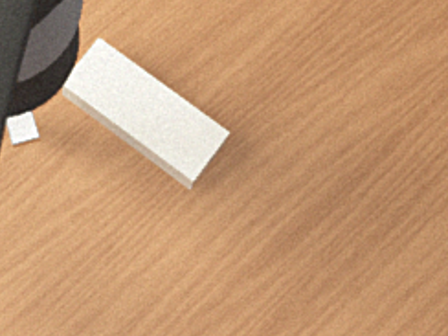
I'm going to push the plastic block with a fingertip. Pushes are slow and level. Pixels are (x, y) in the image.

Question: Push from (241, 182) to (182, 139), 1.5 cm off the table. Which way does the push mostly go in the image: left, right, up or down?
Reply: left

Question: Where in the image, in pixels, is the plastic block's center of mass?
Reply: (144, 113)

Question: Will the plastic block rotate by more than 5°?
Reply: No.
